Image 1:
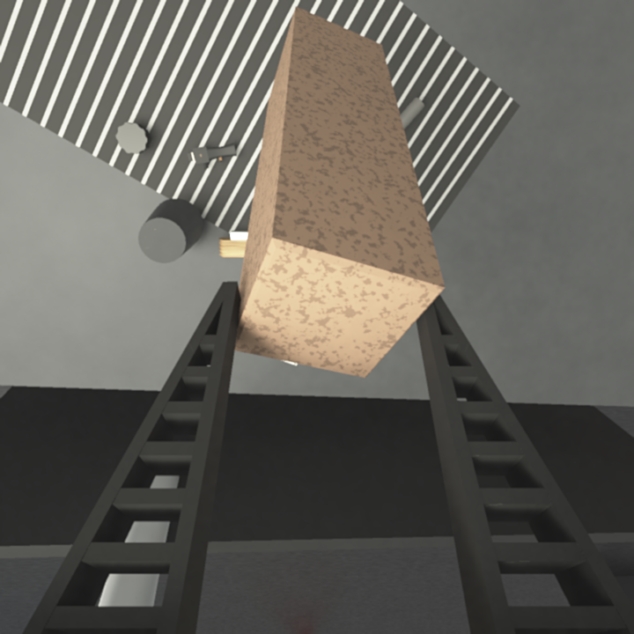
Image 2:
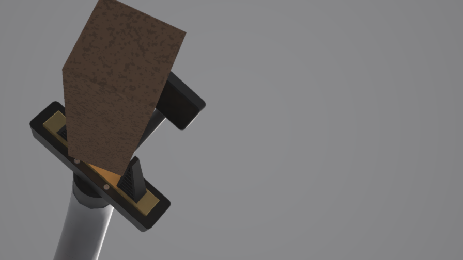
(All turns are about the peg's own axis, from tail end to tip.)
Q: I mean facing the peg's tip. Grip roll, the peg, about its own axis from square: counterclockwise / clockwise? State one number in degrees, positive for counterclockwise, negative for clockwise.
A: +21
